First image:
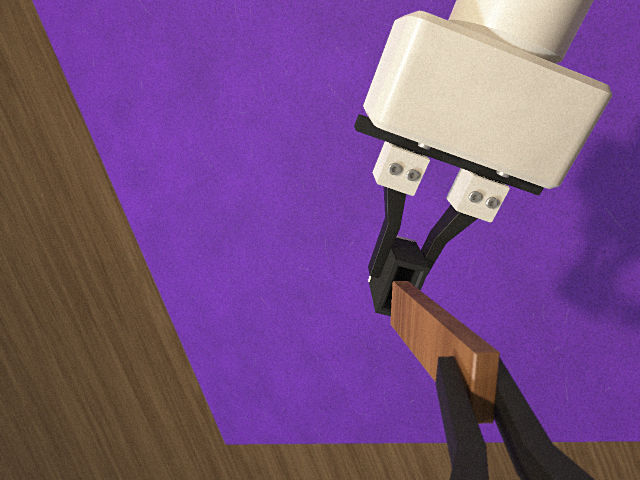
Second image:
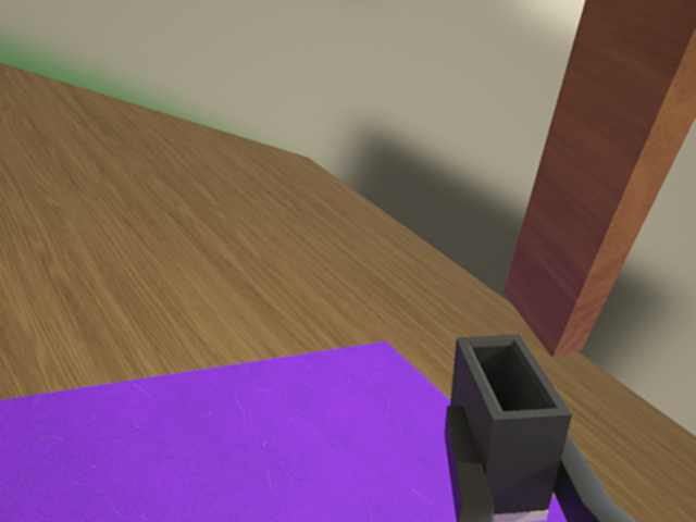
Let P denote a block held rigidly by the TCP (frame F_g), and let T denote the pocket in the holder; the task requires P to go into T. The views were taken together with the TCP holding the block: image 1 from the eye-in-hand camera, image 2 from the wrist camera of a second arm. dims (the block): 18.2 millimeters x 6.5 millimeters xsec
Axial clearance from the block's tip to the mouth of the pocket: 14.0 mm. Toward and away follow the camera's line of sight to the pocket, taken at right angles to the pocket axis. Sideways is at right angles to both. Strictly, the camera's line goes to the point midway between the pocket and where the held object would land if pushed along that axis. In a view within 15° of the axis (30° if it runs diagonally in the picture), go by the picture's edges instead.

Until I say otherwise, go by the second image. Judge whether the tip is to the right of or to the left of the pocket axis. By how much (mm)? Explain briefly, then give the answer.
Tip at [539, 321], pocket at [507, 371]
Gap along the axis ≈ 14.0 mm
Pushed straight in, it lands at [529, 374]
Its miss has a component of 21.9 px to the right
Scale that way ≈ 4.87 px/mm
Offset = 21.9 / 4.87 = 4.5 mm
=> 4.5 mm right

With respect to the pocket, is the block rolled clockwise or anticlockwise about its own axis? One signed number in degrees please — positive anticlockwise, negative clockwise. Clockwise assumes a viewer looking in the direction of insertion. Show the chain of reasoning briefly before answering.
Across its tip, its midline runs from [517, 292] to [564, 353]
Matched to the pocket, that would run from [525, 291] to [555, 354]
So it's rolled about 13° anticlockwise
=> 13

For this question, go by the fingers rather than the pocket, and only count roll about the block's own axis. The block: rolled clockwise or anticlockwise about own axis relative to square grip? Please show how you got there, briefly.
Across its tip, its midline runs from [517, 292] to [564, 353]
Square in the fingers, that would run from [514, 293] to [567, 352]
So it's rolled about 4° clockwise
=> clockwise

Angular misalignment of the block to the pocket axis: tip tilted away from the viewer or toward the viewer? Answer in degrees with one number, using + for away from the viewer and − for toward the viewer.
15

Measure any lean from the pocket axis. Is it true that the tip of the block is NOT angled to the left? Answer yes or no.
no

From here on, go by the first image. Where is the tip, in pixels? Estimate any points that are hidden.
[399, 302]

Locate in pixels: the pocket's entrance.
[402, 291]

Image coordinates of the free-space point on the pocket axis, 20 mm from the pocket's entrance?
[410, 315]

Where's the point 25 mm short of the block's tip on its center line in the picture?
[417, 321]

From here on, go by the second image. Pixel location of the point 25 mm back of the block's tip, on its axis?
[575, 225]

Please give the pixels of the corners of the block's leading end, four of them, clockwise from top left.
[506, 295], [528, 289], [576, 349], [552, 356]

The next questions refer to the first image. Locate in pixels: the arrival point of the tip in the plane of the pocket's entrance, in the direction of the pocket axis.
[393, 286]

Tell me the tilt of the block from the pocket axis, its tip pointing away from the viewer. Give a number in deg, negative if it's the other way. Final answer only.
12

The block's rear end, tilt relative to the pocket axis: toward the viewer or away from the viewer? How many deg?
12° toward

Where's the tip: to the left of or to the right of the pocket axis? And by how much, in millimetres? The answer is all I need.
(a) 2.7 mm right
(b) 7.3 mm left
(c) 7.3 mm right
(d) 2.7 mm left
d

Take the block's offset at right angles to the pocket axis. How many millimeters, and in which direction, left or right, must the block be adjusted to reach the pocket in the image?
2.7 mm, right
